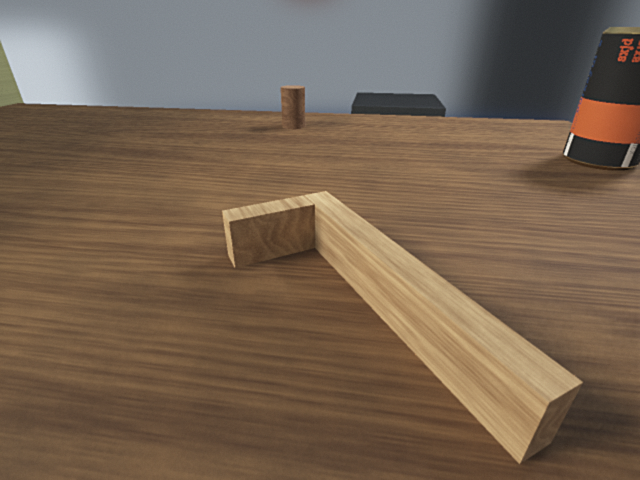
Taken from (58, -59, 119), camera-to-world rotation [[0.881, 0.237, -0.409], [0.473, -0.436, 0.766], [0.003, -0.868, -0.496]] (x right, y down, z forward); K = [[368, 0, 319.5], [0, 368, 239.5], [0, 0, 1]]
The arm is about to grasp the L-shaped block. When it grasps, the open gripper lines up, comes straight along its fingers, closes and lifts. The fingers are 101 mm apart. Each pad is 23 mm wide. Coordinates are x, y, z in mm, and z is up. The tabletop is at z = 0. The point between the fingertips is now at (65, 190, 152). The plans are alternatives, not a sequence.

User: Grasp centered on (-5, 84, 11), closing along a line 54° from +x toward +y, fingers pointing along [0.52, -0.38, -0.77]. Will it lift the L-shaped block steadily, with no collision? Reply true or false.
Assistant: true

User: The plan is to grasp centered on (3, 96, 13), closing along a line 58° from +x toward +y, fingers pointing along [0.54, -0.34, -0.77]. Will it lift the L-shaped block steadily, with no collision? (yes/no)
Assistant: yes

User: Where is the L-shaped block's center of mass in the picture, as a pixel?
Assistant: (356, 267)

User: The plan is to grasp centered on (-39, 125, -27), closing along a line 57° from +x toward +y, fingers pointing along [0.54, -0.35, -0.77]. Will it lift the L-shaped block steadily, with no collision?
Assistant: No

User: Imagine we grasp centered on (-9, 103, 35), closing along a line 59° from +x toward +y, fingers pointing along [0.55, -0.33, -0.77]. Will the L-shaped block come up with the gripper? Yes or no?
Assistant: Yes
